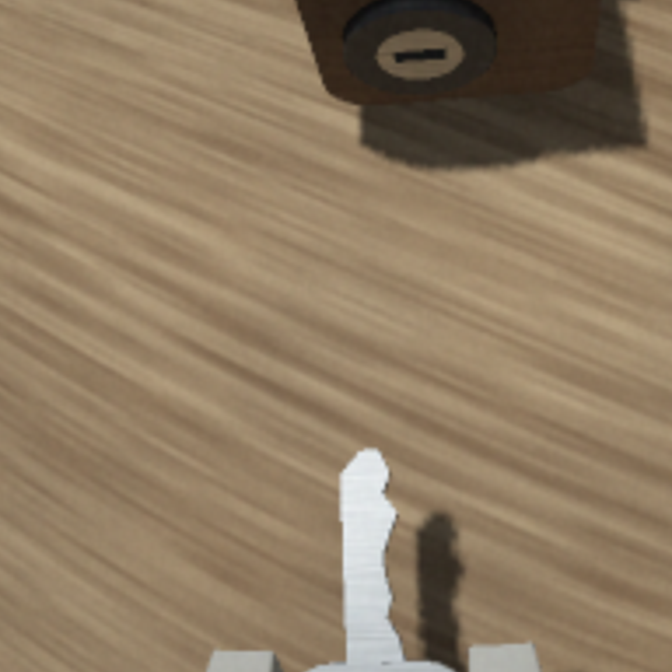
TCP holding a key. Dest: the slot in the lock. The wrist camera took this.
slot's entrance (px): (420,55)
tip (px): (370,451)
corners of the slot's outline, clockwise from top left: (393,52), (445,47), (446,58), (395,62)
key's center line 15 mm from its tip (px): (374,566)
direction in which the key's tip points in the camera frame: [-0.05, -0.90, 0.42]
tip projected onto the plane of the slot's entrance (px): (362,56)
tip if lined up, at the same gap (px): (440,449)
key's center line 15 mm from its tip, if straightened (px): (374,566)

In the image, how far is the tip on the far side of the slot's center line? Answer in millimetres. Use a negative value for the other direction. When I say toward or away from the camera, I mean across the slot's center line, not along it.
0

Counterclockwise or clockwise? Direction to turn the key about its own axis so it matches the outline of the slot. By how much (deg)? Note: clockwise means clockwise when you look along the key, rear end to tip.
Can't tell exactly from this view: somewhere between 12.0° clockwise and 16.0° counterclockwise. I'd look again from closer, or from another side.

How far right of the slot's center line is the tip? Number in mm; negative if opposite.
-9

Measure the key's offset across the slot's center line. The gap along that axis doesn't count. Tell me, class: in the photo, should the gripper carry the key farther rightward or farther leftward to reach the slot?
It should carry it farther rightward.

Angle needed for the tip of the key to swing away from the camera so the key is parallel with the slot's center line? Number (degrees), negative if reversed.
0.0
